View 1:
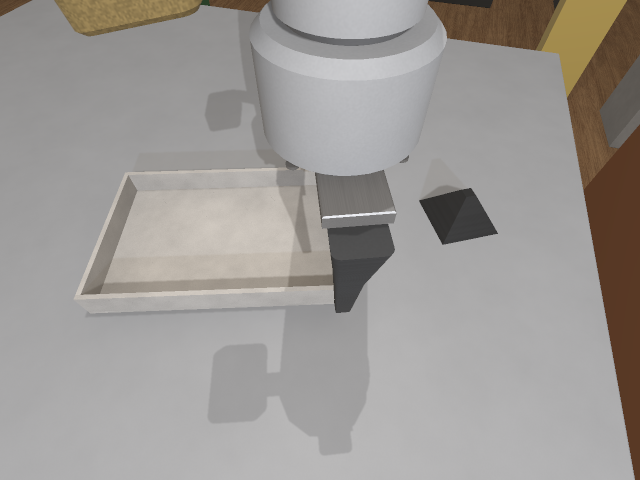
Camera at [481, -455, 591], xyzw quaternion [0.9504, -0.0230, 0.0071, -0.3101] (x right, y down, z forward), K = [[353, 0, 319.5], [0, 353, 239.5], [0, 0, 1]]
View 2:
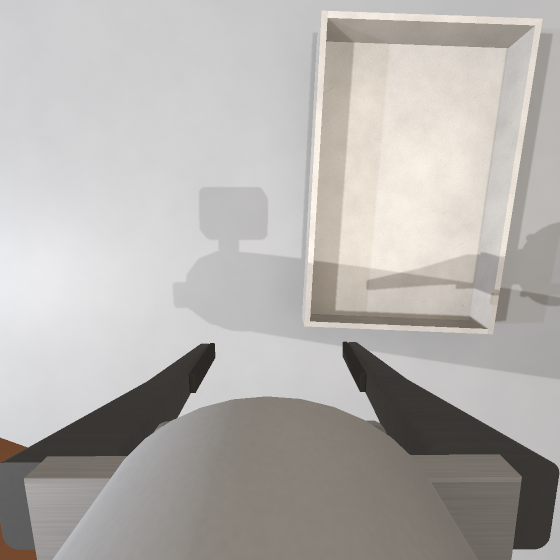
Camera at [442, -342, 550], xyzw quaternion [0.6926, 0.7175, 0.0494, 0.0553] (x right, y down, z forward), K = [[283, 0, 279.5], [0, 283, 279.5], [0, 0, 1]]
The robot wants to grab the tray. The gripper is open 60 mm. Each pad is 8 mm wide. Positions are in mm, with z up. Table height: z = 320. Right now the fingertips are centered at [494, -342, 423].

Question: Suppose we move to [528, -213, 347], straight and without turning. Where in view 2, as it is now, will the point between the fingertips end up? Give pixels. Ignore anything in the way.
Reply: [450, 359]

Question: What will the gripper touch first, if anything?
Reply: Nothing

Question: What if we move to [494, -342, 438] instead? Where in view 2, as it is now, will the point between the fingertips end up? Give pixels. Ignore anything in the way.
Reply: [278, 363]

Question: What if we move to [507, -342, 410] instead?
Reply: [278, 363]

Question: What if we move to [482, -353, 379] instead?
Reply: [262, 302]

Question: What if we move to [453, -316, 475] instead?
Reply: [378, 282]
